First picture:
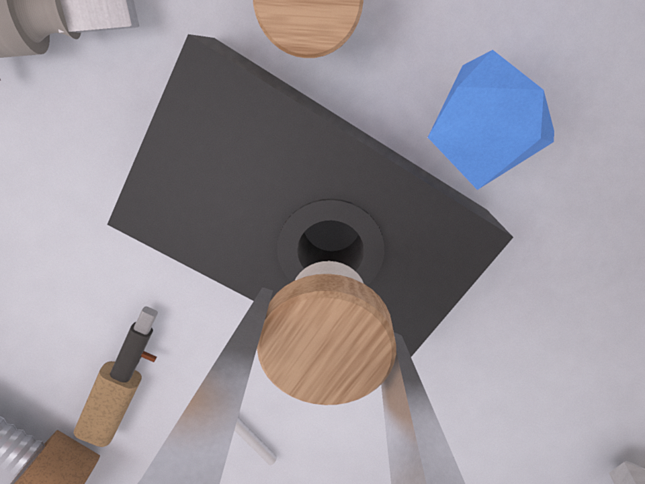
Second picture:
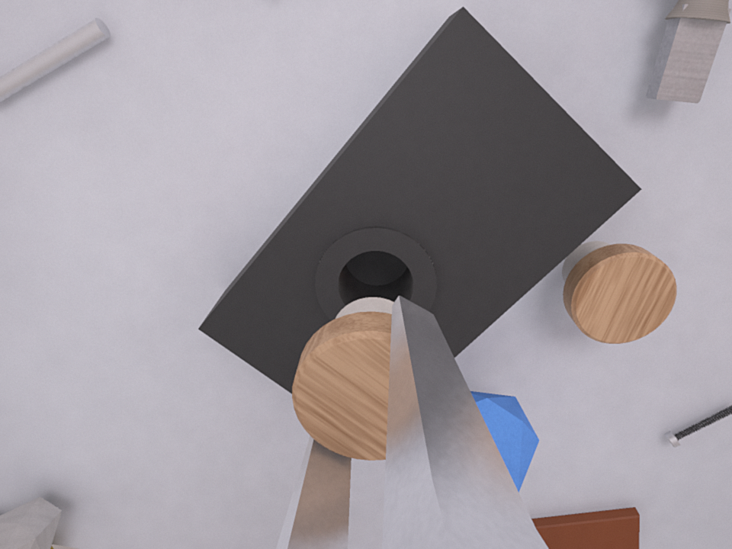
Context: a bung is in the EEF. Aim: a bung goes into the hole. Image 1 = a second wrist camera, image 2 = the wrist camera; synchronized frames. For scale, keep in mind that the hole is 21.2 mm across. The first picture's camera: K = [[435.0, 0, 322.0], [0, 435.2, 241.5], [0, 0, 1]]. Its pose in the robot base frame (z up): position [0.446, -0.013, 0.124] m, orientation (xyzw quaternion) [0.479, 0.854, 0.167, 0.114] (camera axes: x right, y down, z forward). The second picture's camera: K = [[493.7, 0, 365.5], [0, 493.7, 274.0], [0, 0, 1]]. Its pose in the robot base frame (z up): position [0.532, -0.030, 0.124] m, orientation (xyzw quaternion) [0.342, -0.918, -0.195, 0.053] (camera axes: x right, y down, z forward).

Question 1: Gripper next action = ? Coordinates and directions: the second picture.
It's lined up and straight, so guide it straight in.
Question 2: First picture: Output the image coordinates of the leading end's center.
[328, 294]
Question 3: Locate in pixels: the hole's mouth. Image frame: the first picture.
[330, 251]
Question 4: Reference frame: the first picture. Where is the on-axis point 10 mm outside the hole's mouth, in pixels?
[329, 265]
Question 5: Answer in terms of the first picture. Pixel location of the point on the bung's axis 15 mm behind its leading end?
[327, 327]
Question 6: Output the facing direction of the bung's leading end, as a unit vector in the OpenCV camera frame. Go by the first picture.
[0.04, -0.40, 0.92]
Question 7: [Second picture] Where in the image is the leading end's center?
[373, 335]
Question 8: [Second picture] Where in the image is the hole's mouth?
[375, 286]
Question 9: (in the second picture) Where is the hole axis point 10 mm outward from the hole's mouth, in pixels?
[375, 302]
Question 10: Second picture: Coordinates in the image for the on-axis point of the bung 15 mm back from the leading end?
[371, 372]
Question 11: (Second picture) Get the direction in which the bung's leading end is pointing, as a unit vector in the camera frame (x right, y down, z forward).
[0.04, -0.39, 0.92]
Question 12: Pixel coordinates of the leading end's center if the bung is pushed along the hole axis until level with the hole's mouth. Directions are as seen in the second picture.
[375, 286]
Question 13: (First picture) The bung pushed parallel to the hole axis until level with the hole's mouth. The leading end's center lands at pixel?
[330, 251]
